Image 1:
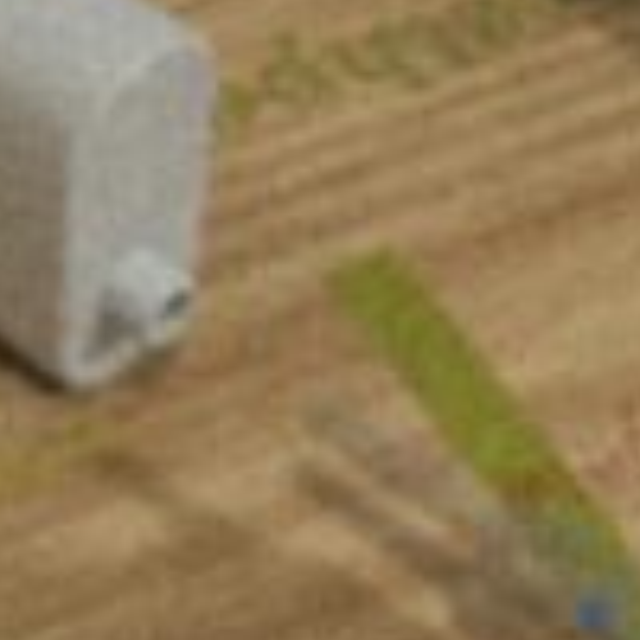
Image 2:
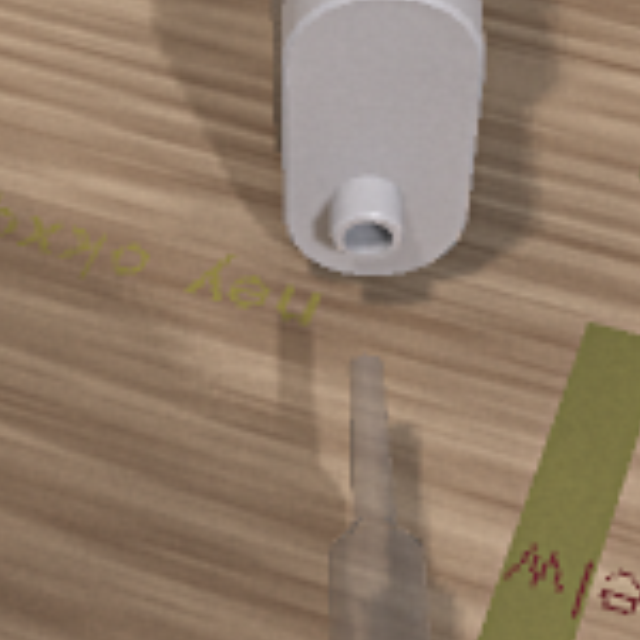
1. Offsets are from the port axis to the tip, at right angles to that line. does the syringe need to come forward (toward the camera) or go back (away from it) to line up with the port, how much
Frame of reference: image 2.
back, 1.2 mm
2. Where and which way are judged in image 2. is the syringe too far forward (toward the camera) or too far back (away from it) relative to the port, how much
too far forward, 1.2 mm
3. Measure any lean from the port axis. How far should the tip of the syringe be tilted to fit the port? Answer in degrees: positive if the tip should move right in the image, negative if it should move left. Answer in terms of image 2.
+2°
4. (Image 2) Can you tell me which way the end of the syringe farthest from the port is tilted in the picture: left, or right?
Right
